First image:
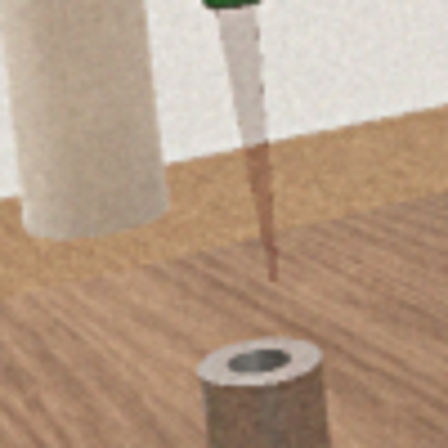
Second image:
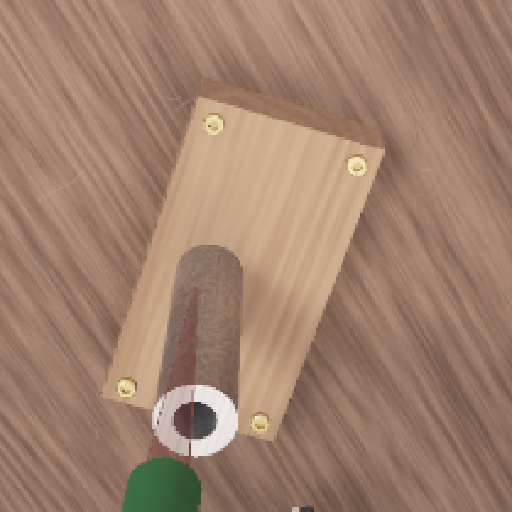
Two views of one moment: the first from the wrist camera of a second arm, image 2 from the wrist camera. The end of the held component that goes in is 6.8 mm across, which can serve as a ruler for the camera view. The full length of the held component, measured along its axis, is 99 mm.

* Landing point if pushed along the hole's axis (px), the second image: (197, 285)
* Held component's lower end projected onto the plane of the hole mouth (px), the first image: (275, 289)
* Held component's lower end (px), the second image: (196, 289)
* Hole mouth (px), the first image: (259, 361)
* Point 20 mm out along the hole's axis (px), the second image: (186, 507)
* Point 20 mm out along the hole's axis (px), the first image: (242, 218)
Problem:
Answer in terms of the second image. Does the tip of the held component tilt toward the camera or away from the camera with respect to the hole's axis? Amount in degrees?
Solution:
Away, 1°
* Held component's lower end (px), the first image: (274, 281)
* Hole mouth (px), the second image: (195, 420)
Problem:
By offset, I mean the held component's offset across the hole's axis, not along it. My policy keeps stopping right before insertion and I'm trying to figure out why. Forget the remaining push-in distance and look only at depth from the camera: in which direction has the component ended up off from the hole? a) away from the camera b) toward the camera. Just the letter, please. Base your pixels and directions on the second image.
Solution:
b
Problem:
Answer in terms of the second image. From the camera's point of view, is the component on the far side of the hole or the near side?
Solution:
The near side
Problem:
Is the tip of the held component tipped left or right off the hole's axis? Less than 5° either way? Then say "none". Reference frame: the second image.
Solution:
none
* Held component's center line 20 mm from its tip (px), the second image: (184, 362)
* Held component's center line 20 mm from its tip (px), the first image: (257, 158)
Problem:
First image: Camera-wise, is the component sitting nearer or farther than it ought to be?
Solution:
farther
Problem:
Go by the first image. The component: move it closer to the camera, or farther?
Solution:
Closer
